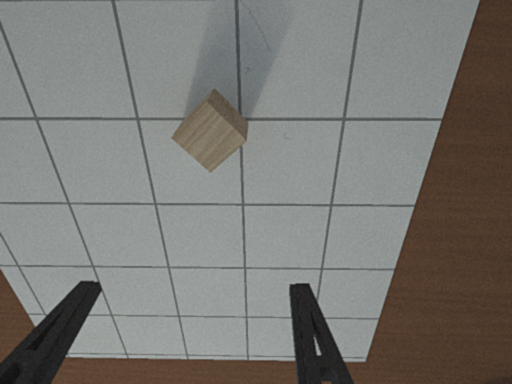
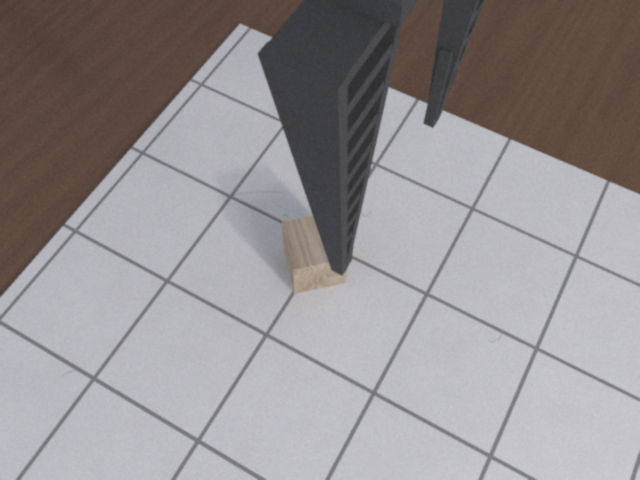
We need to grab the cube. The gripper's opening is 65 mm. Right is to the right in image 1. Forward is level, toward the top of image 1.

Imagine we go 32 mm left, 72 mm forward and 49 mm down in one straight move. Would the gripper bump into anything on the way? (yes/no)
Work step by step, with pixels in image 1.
Path of the gripper's tip: [194, 286] to [111, 37]
Height above the table: 85 mm to 36 mm
Nothing is in the way.
Answer: no
